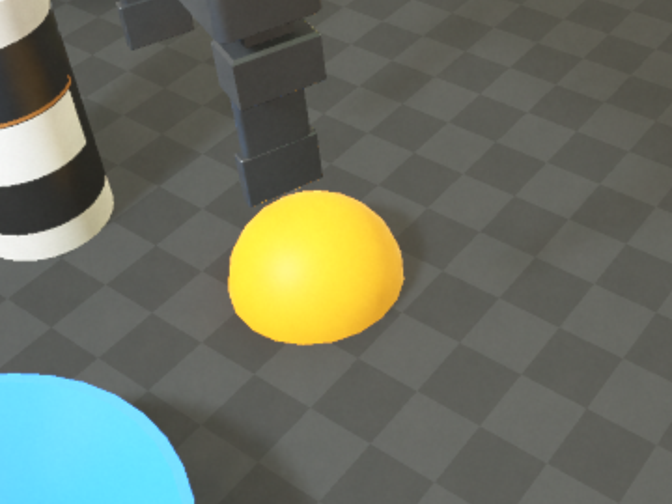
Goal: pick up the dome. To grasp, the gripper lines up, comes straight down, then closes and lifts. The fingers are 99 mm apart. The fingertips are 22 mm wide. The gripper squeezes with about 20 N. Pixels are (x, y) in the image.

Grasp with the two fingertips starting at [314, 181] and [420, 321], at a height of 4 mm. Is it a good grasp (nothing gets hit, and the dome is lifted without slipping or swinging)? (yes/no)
yes
